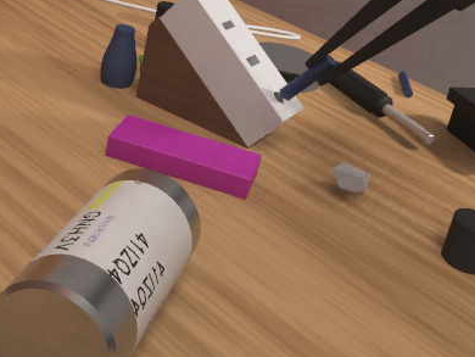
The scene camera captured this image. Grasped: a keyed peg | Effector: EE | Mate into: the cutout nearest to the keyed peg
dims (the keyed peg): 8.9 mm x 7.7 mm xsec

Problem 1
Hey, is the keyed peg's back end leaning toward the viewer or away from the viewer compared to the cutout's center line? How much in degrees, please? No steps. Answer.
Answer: 1° toward

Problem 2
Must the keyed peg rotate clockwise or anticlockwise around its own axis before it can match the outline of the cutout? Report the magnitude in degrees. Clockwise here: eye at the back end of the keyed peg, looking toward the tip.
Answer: Unclear from this view: probably between 16° clockwise and 24° anticlockwise. A closer look or another angle would help.

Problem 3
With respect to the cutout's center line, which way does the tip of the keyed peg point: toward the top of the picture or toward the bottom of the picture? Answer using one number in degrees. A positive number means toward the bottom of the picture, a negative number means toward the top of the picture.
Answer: -1

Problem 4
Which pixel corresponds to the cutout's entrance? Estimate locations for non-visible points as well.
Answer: (278, 96)

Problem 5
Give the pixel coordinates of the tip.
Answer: (283, 94)

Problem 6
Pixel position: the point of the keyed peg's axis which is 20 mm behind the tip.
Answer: (306, 78)

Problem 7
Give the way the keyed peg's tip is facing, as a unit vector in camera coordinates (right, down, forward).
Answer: [-0.66, 0.54, 0.52]

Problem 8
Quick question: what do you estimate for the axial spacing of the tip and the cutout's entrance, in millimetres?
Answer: 4

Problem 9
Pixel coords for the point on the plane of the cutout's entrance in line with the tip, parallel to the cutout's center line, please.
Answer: (279, 97)
